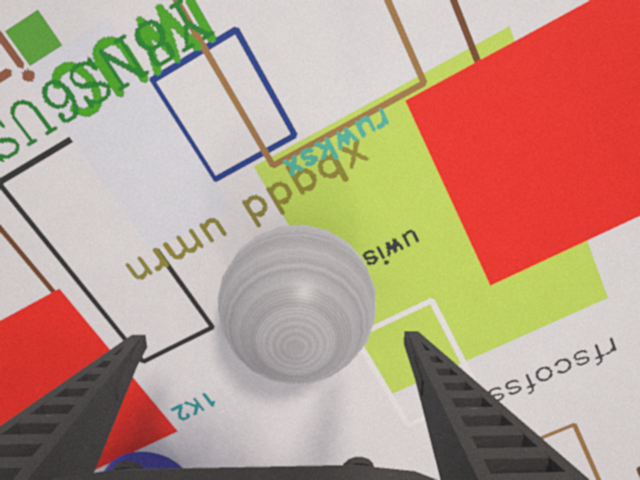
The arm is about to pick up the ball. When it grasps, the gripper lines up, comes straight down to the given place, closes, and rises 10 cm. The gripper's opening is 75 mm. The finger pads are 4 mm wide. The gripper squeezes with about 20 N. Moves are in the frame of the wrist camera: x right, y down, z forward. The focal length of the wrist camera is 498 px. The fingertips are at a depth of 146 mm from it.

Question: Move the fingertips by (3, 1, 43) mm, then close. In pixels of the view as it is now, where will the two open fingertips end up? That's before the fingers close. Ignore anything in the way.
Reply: (194, 319) and (393, 316)

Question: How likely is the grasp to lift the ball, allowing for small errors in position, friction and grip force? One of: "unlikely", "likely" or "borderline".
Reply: likely
